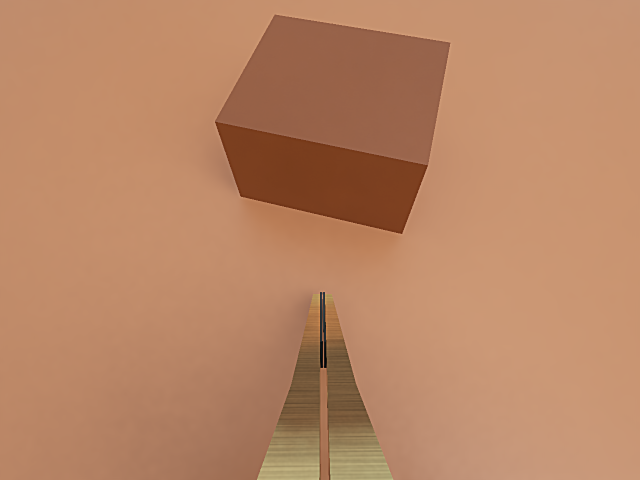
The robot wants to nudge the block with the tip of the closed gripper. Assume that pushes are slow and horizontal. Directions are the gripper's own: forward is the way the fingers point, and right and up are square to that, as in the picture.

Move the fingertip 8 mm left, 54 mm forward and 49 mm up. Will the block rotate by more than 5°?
Yes

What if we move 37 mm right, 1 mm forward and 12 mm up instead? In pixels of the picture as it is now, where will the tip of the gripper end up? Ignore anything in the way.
(426, 269)

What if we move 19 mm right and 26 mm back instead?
(386, 347)
